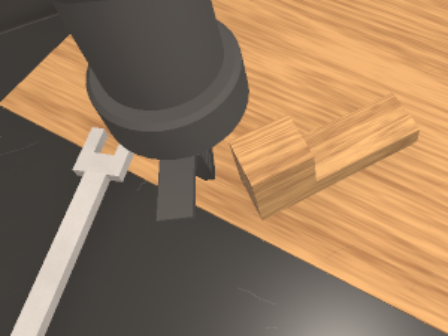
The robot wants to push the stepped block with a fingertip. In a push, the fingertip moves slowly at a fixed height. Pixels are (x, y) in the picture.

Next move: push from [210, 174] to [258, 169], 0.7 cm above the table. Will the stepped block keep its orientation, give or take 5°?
Yes.
